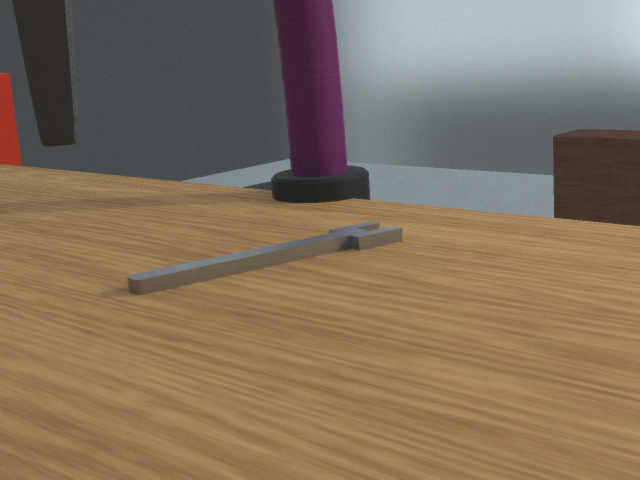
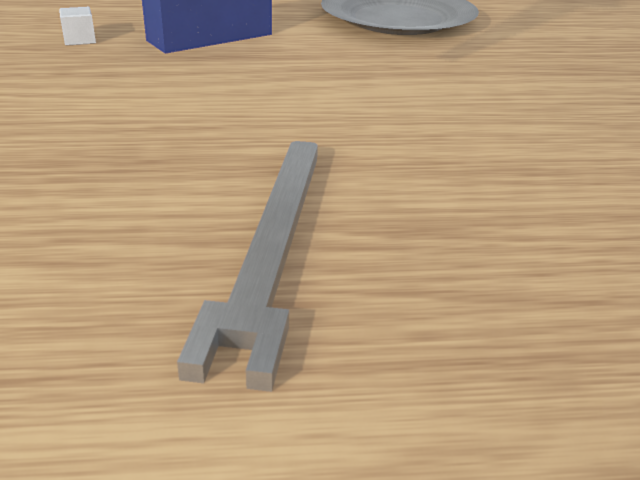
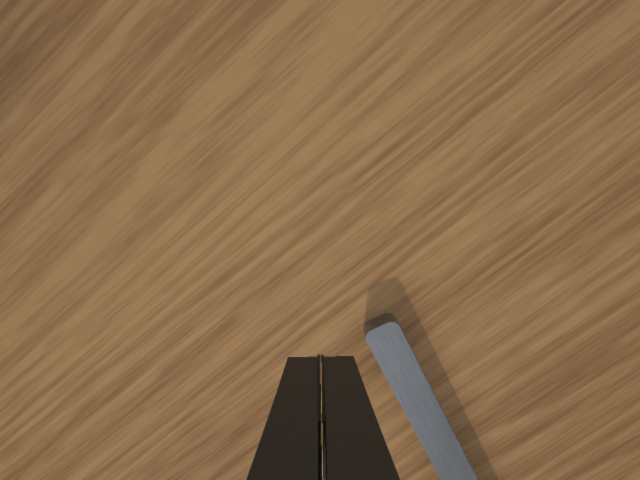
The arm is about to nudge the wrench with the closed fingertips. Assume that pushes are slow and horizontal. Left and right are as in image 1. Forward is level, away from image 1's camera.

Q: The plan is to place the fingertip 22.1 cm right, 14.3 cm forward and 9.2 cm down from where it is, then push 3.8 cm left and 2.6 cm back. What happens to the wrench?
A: It slides along with almost no turn.
